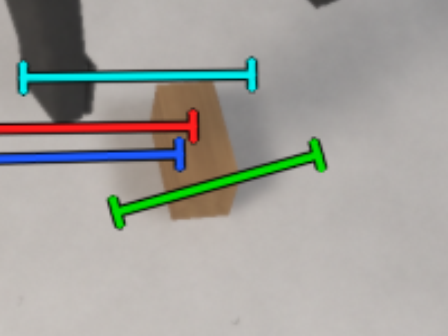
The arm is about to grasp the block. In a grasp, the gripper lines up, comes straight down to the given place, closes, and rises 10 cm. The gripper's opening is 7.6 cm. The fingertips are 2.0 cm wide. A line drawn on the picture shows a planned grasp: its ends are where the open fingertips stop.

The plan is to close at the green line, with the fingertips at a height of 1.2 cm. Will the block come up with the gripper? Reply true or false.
true
